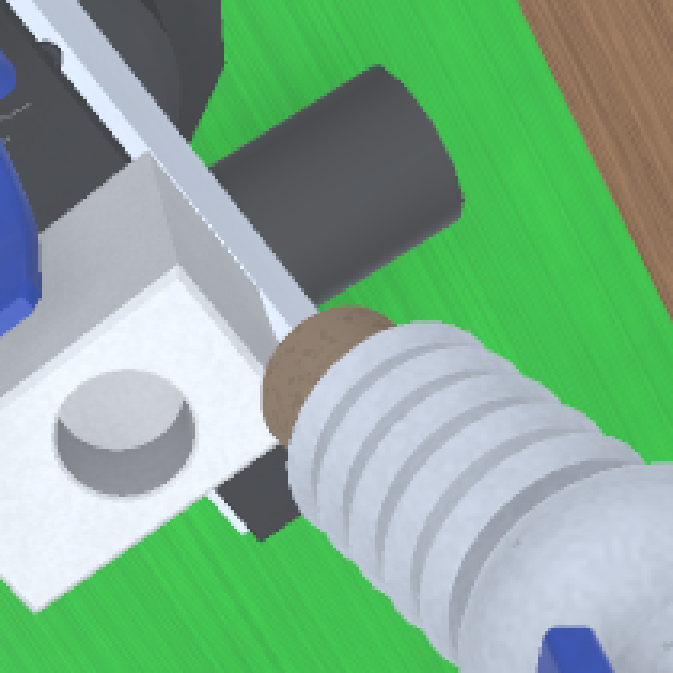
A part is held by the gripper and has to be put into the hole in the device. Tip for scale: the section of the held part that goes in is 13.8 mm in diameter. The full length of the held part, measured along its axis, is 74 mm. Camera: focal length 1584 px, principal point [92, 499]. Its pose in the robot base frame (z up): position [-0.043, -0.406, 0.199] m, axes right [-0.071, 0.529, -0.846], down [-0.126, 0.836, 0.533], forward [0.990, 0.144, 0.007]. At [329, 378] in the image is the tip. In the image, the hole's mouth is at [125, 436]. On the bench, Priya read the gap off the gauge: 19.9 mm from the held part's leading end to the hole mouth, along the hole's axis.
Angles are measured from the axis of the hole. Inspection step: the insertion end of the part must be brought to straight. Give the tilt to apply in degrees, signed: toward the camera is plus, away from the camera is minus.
-7°
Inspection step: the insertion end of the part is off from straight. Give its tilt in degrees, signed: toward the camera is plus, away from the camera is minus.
7°
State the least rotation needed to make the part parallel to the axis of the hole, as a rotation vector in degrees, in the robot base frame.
[7, 14, 11]
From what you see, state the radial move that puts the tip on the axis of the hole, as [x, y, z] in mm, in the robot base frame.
[6.0, 4.0, 20.8]
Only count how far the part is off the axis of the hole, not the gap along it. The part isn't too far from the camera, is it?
No, it isn't.
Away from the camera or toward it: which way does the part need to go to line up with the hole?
away
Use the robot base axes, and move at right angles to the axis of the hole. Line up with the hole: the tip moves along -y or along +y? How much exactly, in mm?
4 mm +y
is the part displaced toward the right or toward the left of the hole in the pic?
toward the right
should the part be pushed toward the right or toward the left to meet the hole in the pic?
toward the left
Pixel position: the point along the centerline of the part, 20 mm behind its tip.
[460, 489]
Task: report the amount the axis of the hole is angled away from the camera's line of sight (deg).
27
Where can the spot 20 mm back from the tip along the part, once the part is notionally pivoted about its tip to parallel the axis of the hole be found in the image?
[378, 490]
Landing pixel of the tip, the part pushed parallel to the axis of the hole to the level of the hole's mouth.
[292, 291]
